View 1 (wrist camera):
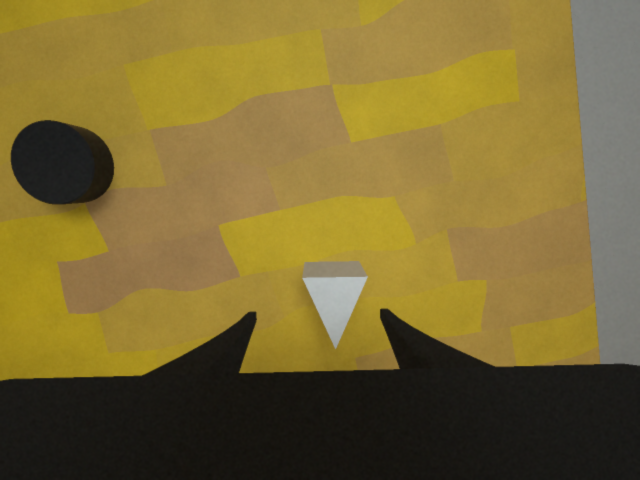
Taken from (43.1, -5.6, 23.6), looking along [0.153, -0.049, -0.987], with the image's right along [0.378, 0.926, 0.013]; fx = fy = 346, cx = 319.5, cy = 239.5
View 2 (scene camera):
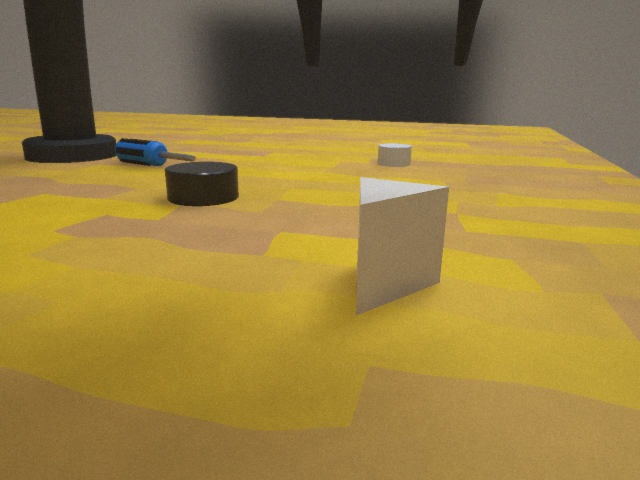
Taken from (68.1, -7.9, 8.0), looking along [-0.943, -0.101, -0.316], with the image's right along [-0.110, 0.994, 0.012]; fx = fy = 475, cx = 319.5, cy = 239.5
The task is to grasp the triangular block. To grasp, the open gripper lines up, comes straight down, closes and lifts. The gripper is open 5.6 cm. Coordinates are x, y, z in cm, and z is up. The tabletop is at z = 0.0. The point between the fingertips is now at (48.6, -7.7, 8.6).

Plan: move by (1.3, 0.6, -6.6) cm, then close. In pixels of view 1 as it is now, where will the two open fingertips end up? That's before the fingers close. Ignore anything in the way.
(291, 291) and (377, 289)

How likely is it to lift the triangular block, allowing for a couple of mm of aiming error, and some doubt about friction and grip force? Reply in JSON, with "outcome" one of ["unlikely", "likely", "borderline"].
{"outcome": "likely"}

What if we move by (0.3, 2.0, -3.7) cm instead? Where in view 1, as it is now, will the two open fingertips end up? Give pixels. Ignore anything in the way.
(302, 282) and (402, 280)

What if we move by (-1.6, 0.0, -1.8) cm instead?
(249, 274) and (362, 271)

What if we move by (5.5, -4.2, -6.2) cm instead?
(247, 377) and (332, 375)

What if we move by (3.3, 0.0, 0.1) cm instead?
(285, 379) and (405, 376)

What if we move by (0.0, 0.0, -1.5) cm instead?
(261, 304) and (374, 302)

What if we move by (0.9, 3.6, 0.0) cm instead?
(336, 305) and (460, 302)

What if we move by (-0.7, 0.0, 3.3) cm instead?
(232, 332) and (389, 329)

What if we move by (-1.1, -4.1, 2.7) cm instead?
(132, 356) and (280, 352)
